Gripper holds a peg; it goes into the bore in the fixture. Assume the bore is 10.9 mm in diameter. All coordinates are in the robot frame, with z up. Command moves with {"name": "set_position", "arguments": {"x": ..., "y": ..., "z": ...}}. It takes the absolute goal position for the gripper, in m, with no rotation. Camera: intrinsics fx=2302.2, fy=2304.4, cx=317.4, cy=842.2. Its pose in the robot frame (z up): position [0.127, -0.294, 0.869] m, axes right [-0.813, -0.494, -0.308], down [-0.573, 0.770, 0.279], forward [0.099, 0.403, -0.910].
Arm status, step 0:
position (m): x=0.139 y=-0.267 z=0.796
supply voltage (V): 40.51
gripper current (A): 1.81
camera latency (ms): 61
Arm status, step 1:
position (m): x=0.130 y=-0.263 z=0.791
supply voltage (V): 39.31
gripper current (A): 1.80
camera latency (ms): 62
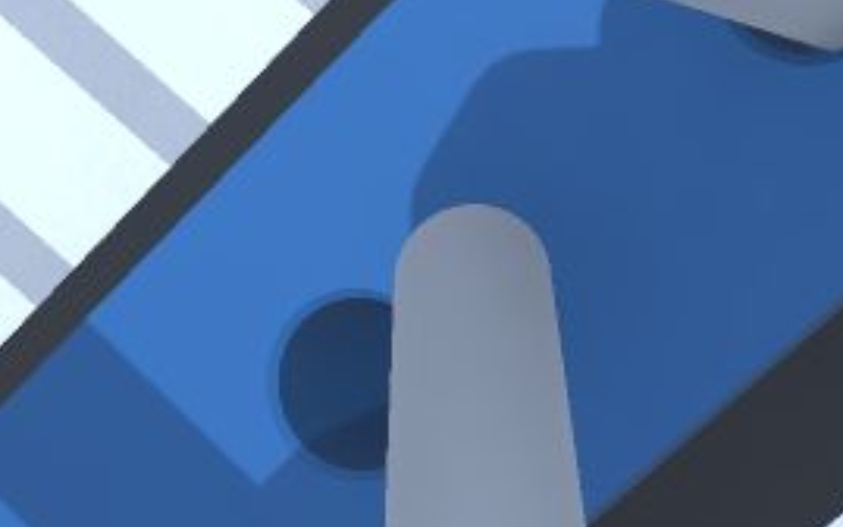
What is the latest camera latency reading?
62 ms
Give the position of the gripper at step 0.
x=0.139 y=-0.267 z=0.796
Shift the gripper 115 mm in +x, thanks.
{"name": "set_position", "arguments": {"x": 0.245, "y": -0.263, "z": 0.791}}
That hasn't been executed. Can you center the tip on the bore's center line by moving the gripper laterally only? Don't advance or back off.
{"name": "set_position", "arguments": {"x": 0.133, "y": -0.253, "z": 0.791}}
